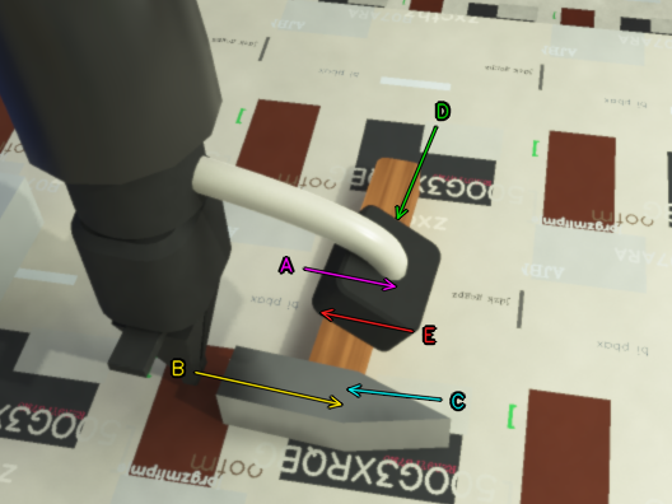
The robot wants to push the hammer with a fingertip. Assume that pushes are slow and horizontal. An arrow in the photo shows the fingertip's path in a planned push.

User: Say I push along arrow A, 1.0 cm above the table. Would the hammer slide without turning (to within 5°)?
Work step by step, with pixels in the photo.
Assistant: The push goes from (304, 268) to (394, 286).
In the photo, it goes mostly right.
The center of mass is at (320, 391). Projected to the push's height, it's at (321, 395).
The push's line passes above the center of mass.
Pushing right, above the center of mass, turns it clockwise.
Answer: No.
